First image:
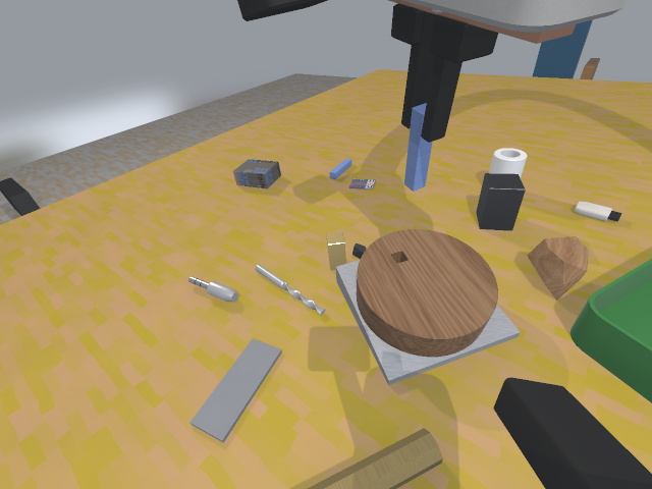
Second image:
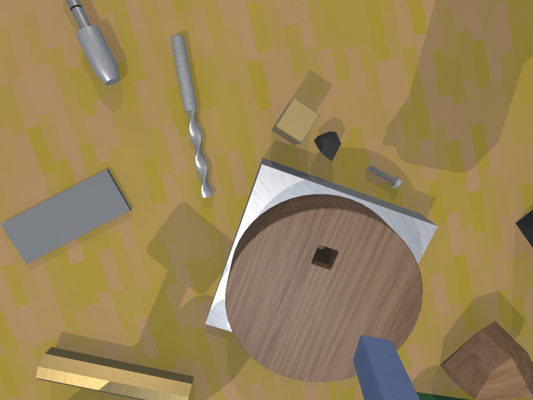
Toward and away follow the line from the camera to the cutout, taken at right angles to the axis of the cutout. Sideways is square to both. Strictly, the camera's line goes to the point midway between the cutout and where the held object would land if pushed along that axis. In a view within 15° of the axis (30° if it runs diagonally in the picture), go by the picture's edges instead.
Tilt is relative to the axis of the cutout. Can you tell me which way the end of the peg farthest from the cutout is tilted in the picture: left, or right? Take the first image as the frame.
Left
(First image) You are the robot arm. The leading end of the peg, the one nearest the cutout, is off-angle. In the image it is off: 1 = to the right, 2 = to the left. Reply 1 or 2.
1
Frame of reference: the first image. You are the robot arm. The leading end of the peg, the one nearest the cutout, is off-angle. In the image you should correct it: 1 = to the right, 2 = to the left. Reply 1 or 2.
2
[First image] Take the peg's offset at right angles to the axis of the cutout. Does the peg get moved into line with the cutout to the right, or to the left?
left
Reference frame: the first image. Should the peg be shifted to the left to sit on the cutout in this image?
Yes
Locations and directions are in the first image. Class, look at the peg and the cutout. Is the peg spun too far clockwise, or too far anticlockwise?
anticlockwise
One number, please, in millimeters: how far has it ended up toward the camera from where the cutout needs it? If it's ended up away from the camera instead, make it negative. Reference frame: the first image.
-3.3 mm
